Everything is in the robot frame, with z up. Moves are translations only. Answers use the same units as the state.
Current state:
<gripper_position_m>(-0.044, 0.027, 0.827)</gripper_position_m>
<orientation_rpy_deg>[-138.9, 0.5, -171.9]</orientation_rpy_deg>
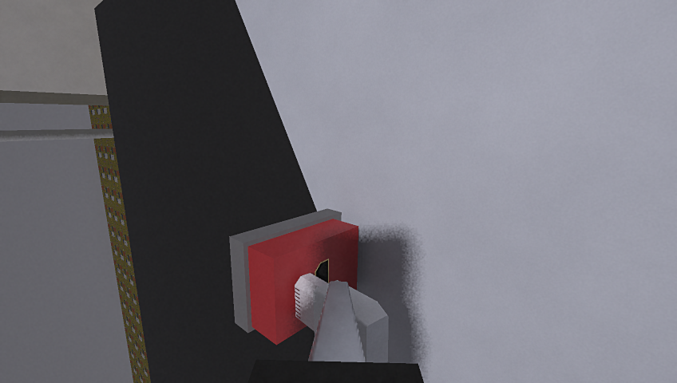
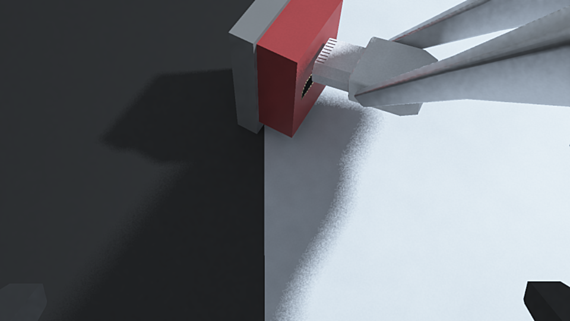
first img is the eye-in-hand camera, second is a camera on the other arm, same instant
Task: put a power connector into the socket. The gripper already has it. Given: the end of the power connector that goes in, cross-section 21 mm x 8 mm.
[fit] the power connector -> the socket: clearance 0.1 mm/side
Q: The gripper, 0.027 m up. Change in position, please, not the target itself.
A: (0.000, 0.000, 0.027)
